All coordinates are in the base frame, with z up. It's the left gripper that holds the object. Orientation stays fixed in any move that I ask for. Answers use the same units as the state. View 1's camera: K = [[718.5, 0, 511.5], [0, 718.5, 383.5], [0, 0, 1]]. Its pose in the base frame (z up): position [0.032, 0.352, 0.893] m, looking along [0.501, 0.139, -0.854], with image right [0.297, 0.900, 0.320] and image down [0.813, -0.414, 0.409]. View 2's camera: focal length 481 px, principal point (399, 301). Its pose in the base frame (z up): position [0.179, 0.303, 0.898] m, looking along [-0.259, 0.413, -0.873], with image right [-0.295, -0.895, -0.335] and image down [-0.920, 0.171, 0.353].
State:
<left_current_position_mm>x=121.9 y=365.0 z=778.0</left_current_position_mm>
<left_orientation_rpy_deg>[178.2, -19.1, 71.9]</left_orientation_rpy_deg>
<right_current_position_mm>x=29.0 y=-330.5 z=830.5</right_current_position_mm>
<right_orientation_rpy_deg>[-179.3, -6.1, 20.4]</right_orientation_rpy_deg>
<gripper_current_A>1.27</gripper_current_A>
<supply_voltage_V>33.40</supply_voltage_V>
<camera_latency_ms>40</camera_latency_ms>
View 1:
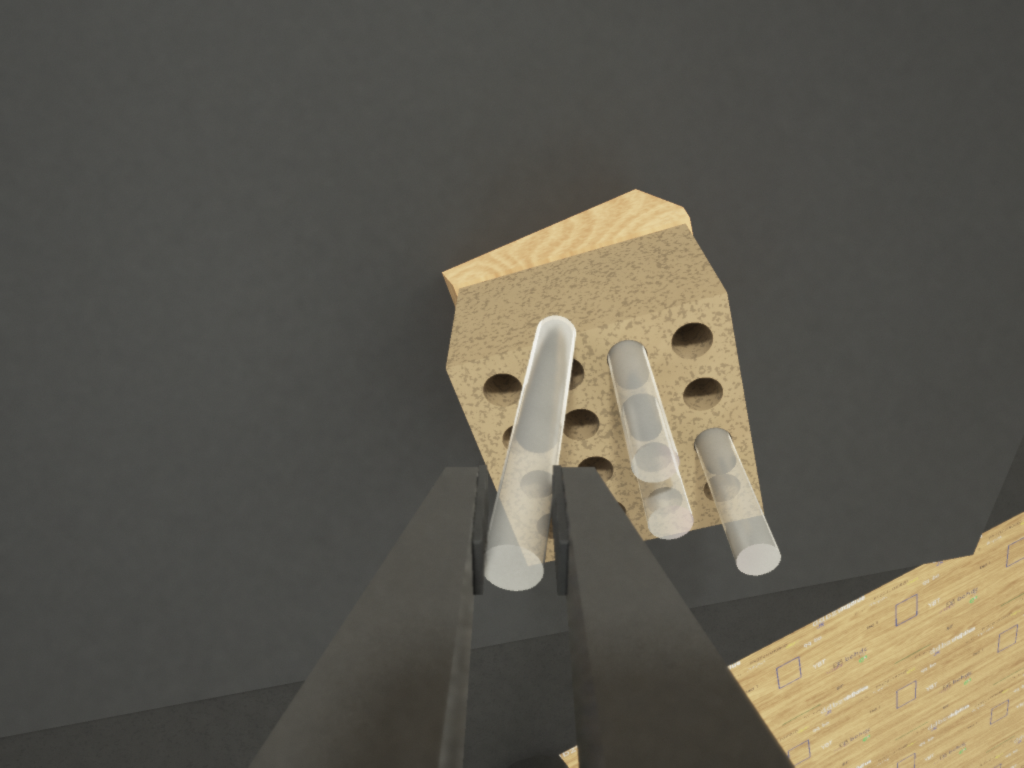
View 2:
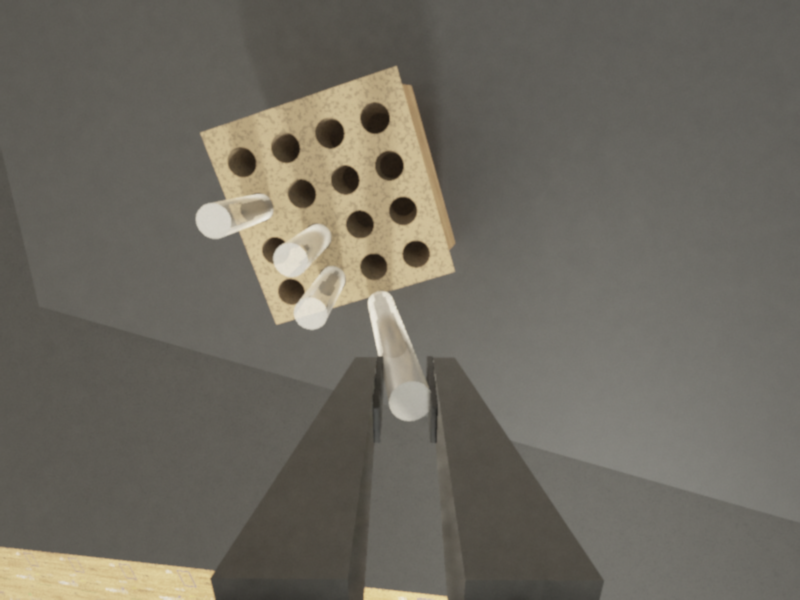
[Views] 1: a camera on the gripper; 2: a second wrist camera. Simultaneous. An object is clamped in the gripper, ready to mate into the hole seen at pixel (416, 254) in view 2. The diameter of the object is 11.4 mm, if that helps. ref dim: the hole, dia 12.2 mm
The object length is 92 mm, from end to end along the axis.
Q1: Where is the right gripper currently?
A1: x=29.0 y=-330.5 z=830.5
